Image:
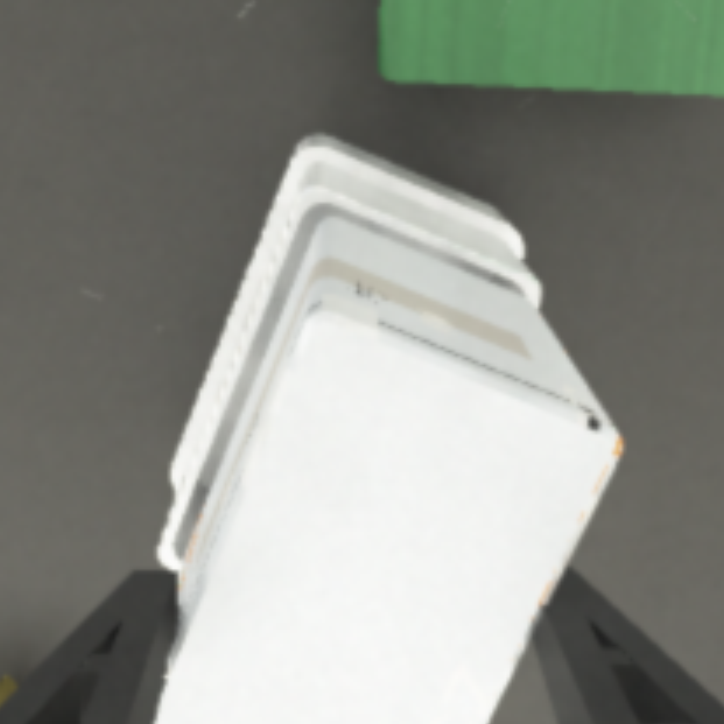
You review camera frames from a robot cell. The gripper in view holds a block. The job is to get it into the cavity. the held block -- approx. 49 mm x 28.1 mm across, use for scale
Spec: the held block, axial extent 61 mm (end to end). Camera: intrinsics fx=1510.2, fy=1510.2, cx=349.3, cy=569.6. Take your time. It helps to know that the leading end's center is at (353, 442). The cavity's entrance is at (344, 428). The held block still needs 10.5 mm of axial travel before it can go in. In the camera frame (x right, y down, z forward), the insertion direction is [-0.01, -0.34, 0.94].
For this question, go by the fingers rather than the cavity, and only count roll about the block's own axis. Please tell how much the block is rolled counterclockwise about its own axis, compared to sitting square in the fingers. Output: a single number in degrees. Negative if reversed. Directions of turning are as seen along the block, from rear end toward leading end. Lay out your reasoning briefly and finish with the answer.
Across its leading end, its midline runs from (252, 401) to (451, 482)
Square in the fingers, that would run from (245, 443) to (461, 441)
So it's rolled about 23° clockwise
=> -23

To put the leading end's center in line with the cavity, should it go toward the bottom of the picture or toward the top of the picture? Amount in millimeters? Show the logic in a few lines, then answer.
Leading end at (353, 442), cavity at (344, 428)
Gap along the axis ≈ 10.5 mm
Pushed straight in, it lands at (352, 421)
Its miss has a component of 7.1 px toward the top of the picture
Scale that way ≈ 7.48 px/mm
Offset = 7.1 / 7.48 = 0.9 mm
=> 0.9 mm down

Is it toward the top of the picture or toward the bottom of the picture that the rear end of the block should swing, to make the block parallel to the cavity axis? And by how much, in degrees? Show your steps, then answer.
Leading end at (353, 442)
50 mm back along its center line: (356, 586)
If it were straight, that would be at (359, 583)
The difference has a component of 2.9 px toward the bottom of the picture
At about 10.14 px/mm, that's 2.9 / 10.14 = 0.3 mm
Its rear end leans asin(0.3 / 50) = 0° that way
=> 0 deg

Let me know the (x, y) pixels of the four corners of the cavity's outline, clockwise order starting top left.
(310, 193), (535, 289), (376, 639), (165, 558)

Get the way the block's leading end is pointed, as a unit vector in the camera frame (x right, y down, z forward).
[0.00, -0.35, 0.94]

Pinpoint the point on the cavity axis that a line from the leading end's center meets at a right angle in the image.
(345, 449)
